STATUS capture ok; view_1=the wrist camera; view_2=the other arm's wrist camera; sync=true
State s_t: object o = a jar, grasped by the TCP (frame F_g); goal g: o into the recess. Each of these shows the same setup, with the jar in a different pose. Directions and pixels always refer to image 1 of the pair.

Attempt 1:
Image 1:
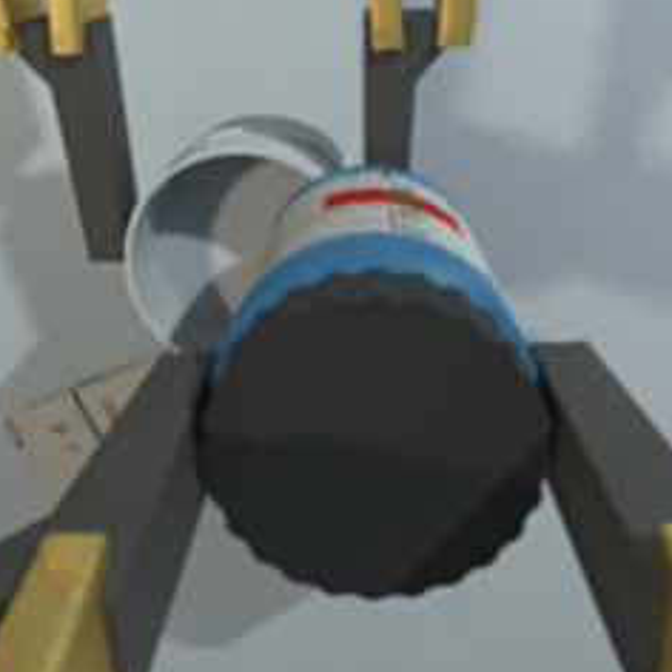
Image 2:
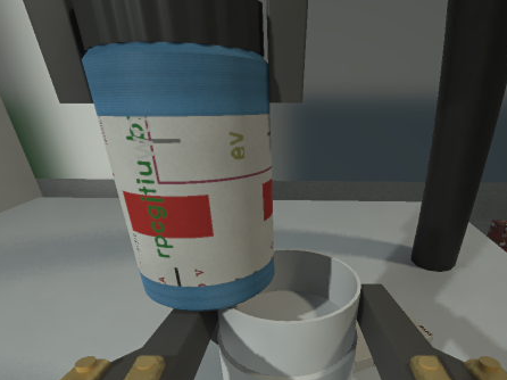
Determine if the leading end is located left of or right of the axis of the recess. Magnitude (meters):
0.030 m right
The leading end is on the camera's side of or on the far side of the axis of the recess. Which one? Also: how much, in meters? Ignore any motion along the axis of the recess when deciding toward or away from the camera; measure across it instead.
0.008 m to the camera's side
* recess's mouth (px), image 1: x=243, y=268

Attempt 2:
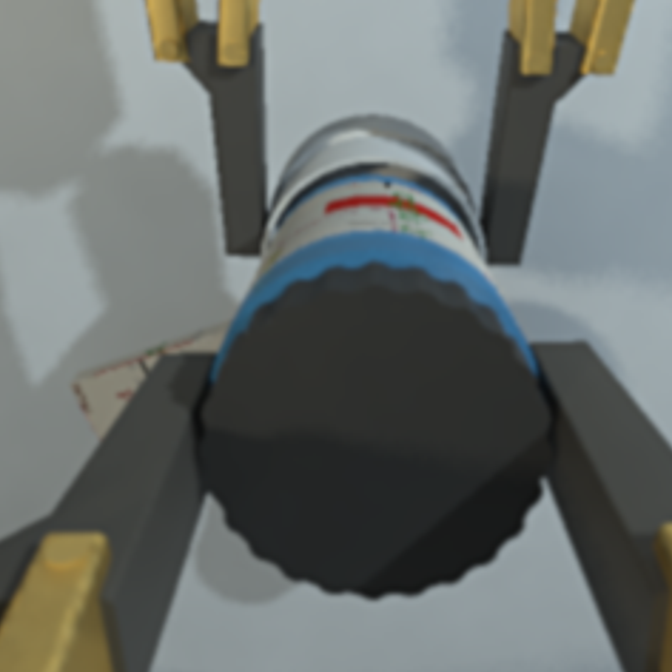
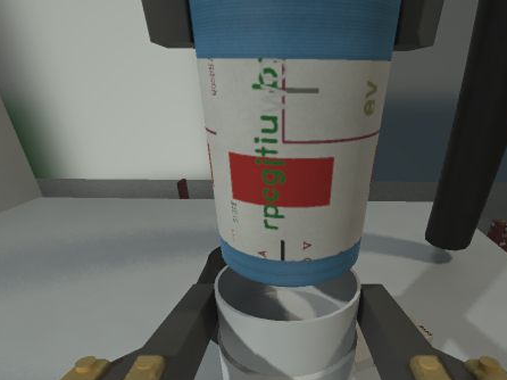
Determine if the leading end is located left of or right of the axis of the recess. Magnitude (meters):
0.001 m left
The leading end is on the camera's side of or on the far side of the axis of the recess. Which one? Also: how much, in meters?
0.003 m to the camera's side
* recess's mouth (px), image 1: x=372, y=267
